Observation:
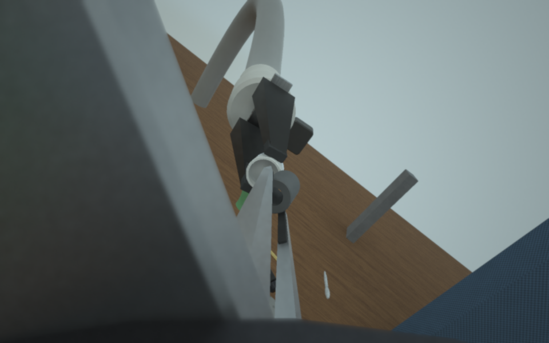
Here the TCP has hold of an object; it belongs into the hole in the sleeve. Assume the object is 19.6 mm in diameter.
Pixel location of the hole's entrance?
(263, 174)

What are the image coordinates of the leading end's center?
(284, 185)

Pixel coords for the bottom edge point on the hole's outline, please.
(263, 189)

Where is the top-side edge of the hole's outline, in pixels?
(263, 159)

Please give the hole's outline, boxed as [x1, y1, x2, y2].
[248, 159, 278, 189]

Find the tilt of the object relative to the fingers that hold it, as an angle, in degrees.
15°

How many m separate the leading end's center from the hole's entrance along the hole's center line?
Can't tell exactly from nearly end-on: probably 0.000 to 0.012 m. A side view would settle it.

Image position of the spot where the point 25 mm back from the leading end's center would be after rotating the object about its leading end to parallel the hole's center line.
(281, 196)

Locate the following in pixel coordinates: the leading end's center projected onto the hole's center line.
(262, 175)

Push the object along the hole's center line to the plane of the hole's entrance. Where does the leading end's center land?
(285, 184)

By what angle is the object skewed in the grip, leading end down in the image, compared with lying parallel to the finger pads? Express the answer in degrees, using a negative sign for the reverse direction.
10

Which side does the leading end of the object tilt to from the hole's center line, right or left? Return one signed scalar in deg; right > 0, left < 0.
8

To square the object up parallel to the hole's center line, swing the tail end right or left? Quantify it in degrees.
Right, 8°

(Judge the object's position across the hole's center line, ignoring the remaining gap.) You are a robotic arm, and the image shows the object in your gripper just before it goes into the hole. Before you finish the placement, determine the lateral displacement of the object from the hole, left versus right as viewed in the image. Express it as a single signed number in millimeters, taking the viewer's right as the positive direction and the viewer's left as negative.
+14 mm

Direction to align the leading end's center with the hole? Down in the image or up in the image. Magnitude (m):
Up, 0.006 m

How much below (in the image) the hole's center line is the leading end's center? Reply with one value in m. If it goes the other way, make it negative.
0.006
